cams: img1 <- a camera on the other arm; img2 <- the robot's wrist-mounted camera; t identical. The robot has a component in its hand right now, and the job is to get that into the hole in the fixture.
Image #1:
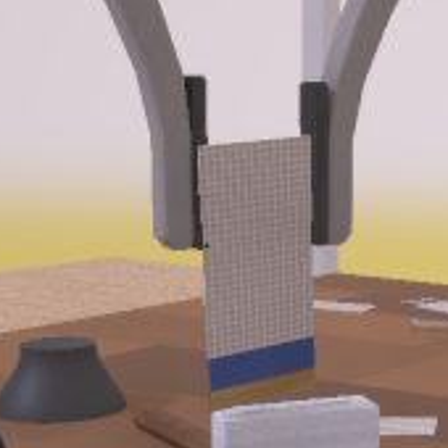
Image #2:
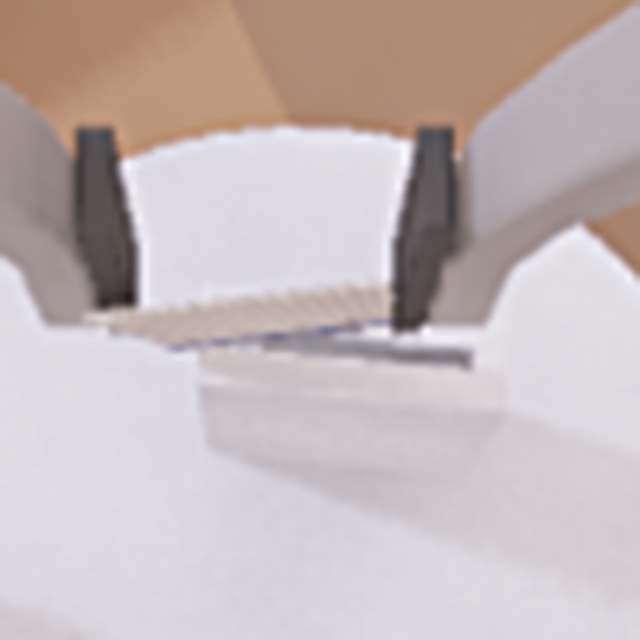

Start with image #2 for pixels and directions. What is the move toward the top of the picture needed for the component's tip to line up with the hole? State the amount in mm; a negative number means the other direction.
-0.7
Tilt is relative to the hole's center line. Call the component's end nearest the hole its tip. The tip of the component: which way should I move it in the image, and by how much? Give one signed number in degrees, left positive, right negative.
5°
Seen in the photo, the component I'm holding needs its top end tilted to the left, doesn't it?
No
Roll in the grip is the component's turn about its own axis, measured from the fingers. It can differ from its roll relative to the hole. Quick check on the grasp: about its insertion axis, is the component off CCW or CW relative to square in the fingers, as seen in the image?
CCW
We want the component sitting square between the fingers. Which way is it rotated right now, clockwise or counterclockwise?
Right now it's rotated counterclockwise, by 7°.
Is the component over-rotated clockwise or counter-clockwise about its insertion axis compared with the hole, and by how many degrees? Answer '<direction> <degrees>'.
counter-clockwise 12
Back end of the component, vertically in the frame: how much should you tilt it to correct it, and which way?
10°, up
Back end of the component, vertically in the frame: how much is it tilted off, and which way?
10°, down
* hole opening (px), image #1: (297, 406)
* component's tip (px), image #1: (263, 398)
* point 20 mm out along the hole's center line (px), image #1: (296, 297)
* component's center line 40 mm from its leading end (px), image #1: (257, 180)
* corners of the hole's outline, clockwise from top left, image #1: (236, 410), (351, 399), (355, 402), (239, 413)
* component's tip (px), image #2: (289, 335)
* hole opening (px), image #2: (356, 347)
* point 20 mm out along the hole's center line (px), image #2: (367, 294)
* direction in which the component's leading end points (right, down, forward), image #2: [0.09, -0.03, 1.00]
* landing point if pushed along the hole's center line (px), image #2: (289, 340)
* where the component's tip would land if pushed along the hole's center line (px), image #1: (263, 409)
